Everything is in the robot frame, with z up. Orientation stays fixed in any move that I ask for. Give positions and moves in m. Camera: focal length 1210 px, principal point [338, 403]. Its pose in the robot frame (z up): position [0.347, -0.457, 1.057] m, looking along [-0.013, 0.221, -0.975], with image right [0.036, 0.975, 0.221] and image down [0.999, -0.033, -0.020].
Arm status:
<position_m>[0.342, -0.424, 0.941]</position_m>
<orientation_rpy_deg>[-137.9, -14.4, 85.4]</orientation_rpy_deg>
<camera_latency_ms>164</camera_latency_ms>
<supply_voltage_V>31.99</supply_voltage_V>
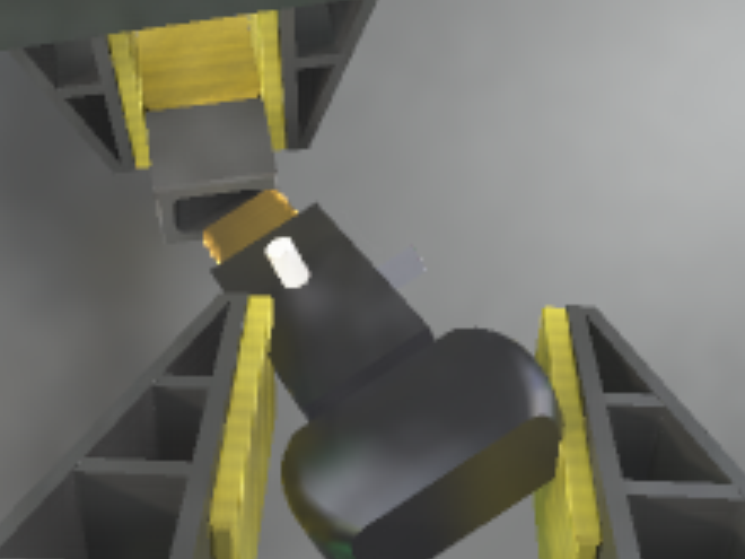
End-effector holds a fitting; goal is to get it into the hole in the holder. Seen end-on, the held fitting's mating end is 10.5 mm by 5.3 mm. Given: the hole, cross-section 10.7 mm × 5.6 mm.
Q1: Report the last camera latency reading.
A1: 164 ms
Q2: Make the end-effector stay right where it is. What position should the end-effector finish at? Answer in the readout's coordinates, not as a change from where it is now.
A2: [0.342, -0.424, 0.941]
